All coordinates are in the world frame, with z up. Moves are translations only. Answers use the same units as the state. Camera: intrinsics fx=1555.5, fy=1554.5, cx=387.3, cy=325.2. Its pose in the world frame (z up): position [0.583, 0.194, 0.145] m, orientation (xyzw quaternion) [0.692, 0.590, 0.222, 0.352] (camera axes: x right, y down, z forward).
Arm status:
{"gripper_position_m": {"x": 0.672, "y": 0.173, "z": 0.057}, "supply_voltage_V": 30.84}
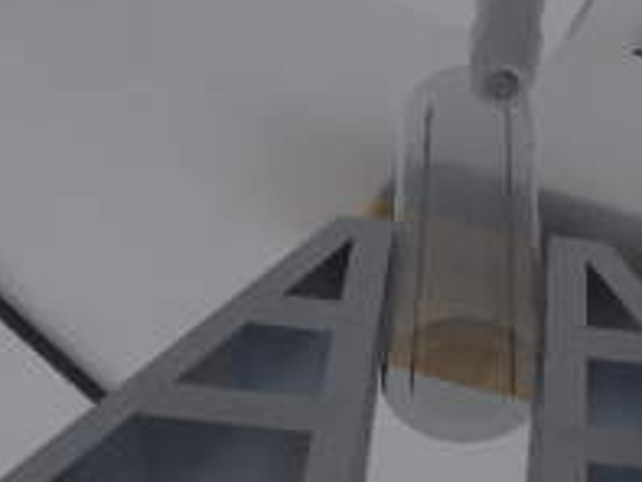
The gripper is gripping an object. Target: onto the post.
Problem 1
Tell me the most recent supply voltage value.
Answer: 30.84 V
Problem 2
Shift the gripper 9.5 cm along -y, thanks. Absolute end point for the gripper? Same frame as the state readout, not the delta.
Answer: {"x": 0.672, "y": 0.078, "z": 0.057}
